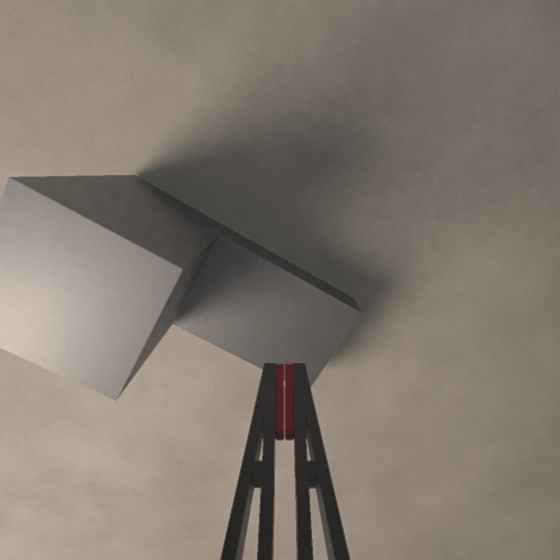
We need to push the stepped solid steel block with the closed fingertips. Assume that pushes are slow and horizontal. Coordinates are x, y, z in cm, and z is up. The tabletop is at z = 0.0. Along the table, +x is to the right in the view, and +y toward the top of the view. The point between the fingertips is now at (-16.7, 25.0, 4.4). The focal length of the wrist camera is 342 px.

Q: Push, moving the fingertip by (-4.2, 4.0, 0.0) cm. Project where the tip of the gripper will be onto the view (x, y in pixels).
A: (124, 232)

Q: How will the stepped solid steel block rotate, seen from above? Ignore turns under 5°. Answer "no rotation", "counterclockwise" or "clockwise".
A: counterclockwise

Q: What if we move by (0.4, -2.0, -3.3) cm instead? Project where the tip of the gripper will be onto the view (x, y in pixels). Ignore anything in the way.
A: (293, 366)

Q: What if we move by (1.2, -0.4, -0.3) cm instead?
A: (324, 374)

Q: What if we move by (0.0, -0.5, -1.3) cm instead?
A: (284, 360)

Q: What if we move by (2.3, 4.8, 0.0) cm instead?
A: (378, 200)

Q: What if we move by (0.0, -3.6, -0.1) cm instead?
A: (284, 462)
